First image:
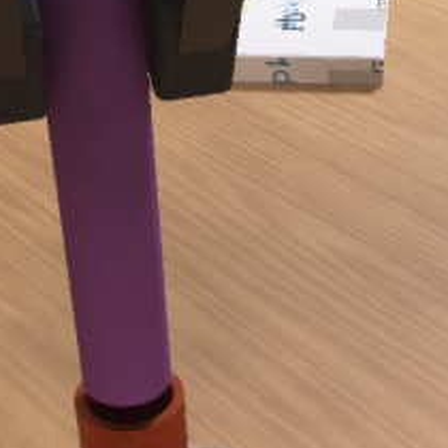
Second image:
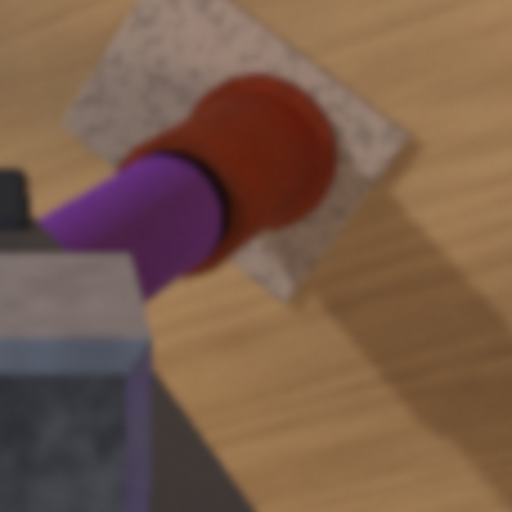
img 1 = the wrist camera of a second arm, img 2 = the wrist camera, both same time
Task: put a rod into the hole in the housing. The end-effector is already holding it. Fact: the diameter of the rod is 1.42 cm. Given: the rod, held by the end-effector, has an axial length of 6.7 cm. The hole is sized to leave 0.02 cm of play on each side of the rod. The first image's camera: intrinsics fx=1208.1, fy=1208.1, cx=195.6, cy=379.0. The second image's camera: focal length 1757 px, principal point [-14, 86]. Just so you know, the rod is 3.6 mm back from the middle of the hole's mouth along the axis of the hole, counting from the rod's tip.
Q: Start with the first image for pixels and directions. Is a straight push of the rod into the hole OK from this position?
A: Yes. It's lined up and straight, so slide it straight in.
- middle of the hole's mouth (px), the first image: [129, 395]
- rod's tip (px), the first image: [127, 377]
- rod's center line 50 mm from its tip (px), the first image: [96, 84]
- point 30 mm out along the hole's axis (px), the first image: [112, 236]
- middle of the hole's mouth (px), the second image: [175, 207]
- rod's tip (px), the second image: [164, 214]
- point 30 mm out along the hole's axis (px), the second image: [74, 274]
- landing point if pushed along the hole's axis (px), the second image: [175, 207]
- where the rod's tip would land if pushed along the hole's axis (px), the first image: [129, 394]
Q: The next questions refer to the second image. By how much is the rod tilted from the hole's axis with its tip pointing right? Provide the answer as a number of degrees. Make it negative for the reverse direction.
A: 0
